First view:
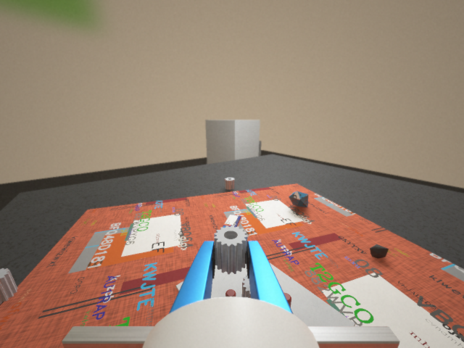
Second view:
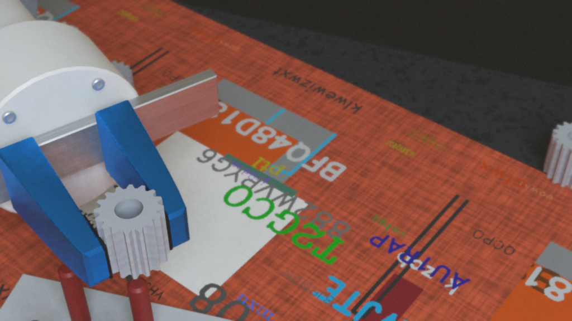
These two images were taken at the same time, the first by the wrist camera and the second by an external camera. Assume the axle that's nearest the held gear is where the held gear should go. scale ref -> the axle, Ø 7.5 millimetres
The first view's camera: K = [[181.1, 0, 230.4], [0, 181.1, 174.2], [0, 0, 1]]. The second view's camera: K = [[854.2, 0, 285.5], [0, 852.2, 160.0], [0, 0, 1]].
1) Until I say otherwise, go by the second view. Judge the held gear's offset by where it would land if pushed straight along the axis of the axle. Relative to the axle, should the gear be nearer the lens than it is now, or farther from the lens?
Farther

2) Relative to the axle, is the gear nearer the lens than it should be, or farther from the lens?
Nearer
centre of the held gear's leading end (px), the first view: [230, 261]
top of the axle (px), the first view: [230, 292]
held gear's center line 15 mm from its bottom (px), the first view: [230, 243]
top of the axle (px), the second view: [136, 283]
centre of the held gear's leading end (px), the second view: [136, 253]
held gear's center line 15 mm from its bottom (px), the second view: [131, 223]
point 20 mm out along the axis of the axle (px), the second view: [129, 246]
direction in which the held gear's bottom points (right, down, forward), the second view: [0.00, 0.74, 0.68]
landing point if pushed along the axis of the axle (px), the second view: [144, 293]
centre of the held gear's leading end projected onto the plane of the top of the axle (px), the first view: [230, 285]

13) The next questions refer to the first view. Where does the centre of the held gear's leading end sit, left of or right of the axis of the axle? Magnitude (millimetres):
0.0 mm
